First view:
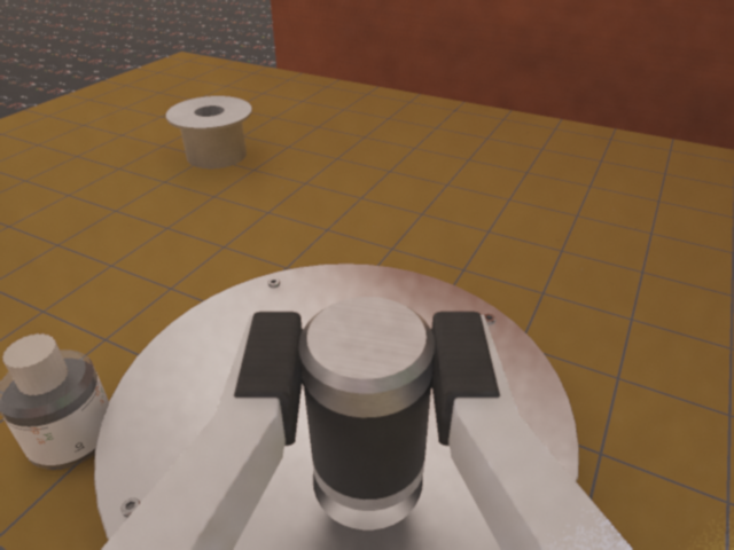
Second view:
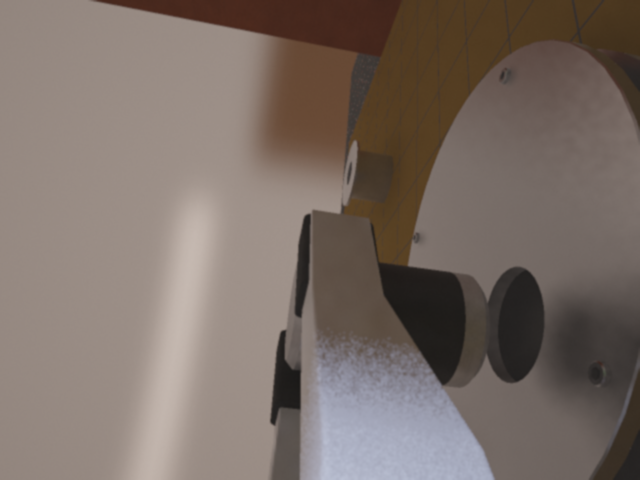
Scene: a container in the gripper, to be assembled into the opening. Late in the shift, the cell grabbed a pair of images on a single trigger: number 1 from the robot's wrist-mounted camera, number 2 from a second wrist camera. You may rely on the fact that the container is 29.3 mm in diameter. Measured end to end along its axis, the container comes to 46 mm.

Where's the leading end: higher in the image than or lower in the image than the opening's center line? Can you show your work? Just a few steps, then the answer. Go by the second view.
Leading end at (467, 330), opening at (511, 323)
Gap along the axis ≈ 13.9 mm
Pushed straight in, it lands at (517, 337)
Its miss has a component of 12.7 px down in the image
Scale that way ≈ 3.75 px/mm
Offset = 12.7 / 3.75 = 3.4 mm
So: Lower

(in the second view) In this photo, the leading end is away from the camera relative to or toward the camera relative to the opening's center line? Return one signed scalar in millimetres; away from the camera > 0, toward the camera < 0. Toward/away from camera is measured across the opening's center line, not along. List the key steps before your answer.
The second view: leading end at (467, 330), opening at (511, 323)
The first view: leading end at (368, 463), opening at (367, 476)
Let g be the gap along the axis, d the offset away from the second view's camera, and s the offset downward in the second view
s ≈ 3.4 mm
In the second view it looks 10.4 mm out along the axis: 0.88 g + 0.48 d - 0.01 s = 10.4
In the first view it looks 0.2 mm across the axis (right is positive): -0.7 d - 0.71 s = 0.2
Solving: g = 13.9 mm, d = -3.7 mm
So: -3.7
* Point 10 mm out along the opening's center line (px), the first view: (367, 455)
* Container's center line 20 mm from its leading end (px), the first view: (367, 414)
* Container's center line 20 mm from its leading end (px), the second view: (393, 321)
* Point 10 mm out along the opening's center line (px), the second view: (476, 318)
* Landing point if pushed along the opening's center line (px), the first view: (368, 492)
